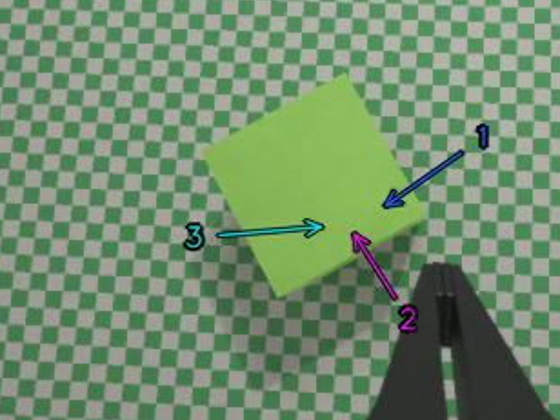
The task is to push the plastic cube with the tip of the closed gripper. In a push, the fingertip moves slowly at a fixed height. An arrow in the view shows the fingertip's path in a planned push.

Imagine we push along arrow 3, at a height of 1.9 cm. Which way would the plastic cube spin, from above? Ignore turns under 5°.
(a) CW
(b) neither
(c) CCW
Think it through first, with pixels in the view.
The push goes from (218, 235) to (320, 226).
In the view, it goes mostly right.
The center of mass is at (324, 191). Projected to the push's height, it's at (327, 194).
The push's line passes below the center of mass.
Pushing right, below the center of mass, turns it counterclockwise.
Answer: c
